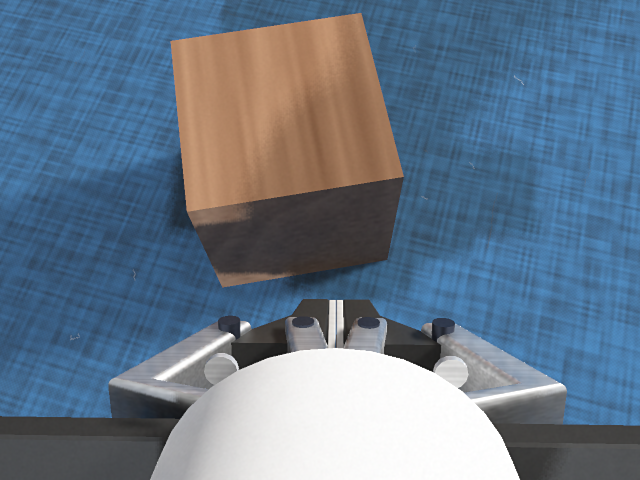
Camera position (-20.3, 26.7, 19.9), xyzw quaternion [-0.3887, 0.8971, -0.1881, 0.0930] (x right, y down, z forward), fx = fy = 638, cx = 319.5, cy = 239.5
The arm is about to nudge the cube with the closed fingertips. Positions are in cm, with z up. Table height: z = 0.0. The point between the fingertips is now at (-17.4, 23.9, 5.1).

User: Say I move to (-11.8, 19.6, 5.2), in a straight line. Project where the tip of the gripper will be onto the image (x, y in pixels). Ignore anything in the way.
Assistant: (309, 99)

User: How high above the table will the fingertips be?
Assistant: 5.2 cm

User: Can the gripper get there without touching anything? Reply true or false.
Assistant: false

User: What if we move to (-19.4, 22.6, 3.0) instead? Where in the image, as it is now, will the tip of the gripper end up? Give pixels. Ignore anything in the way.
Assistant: (424, 385)

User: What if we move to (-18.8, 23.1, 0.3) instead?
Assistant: (386, 400)
